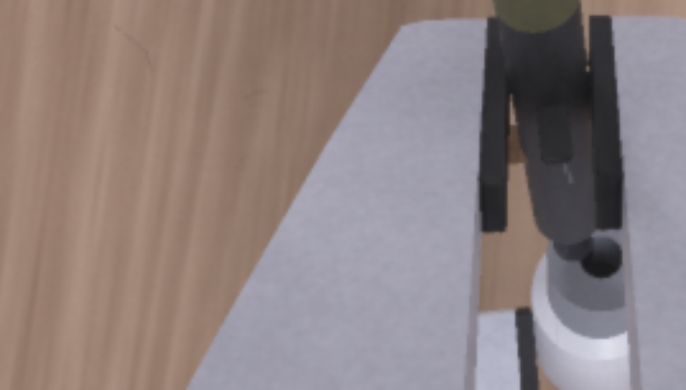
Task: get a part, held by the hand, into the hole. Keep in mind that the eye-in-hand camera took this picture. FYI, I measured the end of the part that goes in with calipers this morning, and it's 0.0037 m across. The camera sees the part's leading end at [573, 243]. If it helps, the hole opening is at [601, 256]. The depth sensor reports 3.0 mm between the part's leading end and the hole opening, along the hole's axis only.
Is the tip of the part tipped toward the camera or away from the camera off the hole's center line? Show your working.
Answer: Tip at [573, 243]
30 mm back along its center line: [548, 75]
If it were straight, that would be at [576, 95]
The difference has a component of 19.7 px away from the camera
At about 11.47 px/mm, that's 19.7 / 11.47 = 1.7 mm
Its rear end leans asin(1.7 / 30) = 3° that way, so its tip points toward the camera
So: Toward

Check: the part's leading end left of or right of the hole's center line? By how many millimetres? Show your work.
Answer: Tip at [573, 243], hole at [601, 256]
Gap along the axis ≈ 3.0 mm
Pushed straight in, it lands at [573, 255]
Its miss has a component of 28.1 px left
Scale that way ≈ 10.4 px/mm
Offset = 28.1 / 10.4 = 2.7 mm
So: Left, 2.7 mm

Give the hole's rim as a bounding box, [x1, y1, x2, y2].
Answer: [579, 235, 623, 278]

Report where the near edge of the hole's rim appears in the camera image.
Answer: [600, 278]

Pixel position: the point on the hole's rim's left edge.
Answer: [579, 255]

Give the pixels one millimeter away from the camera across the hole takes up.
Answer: 10.2

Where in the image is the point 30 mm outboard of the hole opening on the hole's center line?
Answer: [609, 113]

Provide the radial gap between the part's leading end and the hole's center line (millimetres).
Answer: 2.7 mm
